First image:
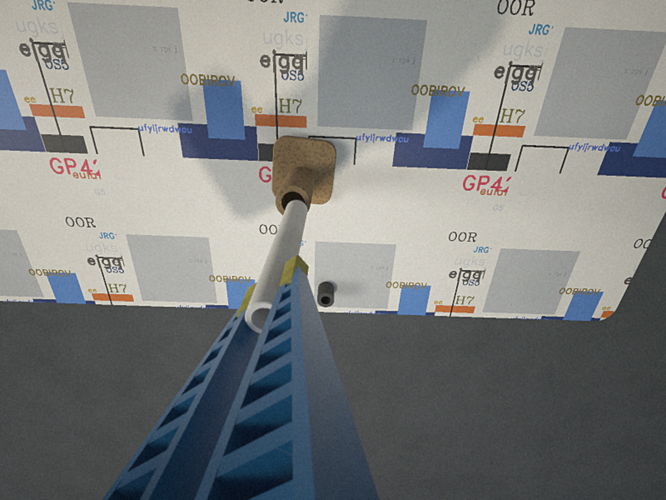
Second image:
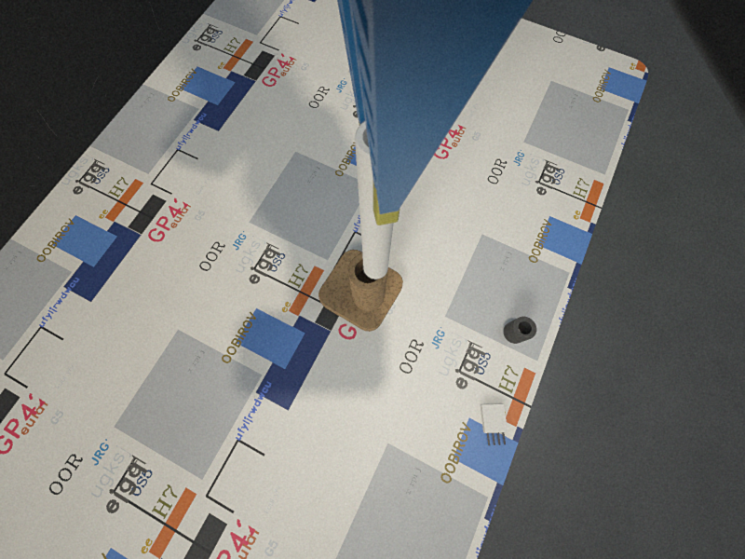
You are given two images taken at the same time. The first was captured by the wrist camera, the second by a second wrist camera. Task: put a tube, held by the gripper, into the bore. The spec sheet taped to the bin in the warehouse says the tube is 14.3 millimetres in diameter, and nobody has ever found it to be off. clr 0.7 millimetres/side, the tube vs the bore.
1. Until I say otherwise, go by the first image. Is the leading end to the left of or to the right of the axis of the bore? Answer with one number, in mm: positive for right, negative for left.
+4
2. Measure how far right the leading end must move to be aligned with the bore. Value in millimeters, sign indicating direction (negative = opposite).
-4
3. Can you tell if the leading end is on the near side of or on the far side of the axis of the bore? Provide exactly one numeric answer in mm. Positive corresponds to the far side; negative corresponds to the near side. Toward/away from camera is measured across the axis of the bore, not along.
+3
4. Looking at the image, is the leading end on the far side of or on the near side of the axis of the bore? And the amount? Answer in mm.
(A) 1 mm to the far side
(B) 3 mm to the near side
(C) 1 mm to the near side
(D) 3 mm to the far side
D
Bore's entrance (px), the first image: (292, 202)
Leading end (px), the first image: (296, 210)
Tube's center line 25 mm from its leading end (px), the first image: (292, 224)
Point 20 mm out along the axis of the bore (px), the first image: (289, 213)
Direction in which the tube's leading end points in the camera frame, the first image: [0.00, -0.44, 0.90]
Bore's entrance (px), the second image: (367, 270)
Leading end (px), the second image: (375, 267)
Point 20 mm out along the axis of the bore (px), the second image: (367, 258)
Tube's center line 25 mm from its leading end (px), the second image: (376, 251)
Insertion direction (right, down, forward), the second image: [0.00, 0.30, 0.95]
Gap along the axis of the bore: 4 mm
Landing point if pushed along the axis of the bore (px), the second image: (375, 269)
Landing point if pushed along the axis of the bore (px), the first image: (297, 208)
